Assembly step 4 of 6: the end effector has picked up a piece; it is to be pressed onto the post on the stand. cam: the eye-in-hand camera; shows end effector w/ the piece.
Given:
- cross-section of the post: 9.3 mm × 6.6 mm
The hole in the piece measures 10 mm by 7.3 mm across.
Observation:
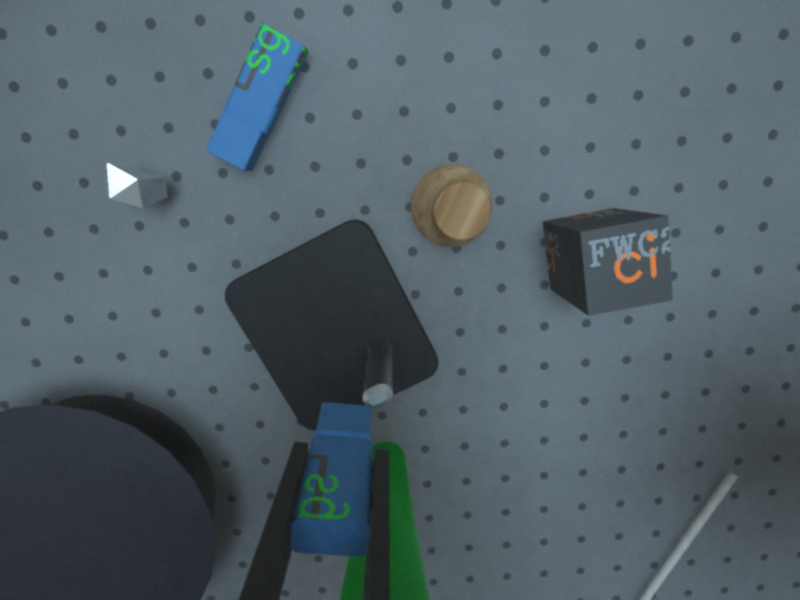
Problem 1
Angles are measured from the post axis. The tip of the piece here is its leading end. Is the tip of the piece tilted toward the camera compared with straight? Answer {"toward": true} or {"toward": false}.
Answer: {"toward": true}
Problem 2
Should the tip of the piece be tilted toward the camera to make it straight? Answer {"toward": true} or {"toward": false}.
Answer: {"toward": false}
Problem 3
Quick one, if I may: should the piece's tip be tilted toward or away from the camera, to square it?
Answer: Away
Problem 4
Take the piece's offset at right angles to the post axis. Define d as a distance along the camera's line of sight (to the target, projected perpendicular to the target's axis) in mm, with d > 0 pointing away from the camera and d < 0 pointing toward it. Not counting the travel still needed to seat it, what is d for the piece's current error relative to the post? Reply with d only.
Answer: 6.5
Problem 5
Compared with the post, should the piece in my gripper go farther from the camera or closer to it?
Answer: It should go closer to the camera.
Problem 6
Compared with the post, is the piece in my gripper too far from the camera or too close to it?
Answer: It's too far from the camera.
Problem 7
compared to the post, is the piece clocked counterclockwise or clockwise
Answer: clockwise
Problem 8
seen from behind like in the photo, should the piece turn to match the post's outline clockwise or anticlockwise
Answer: anticlockwise
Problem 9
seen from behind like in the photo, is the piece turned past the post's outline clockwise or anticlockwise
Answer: clockwise
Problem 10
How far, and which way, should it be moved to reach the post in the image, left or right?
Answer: 8.7 mm right
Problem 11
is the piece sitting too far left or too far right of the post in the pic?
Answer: too far left
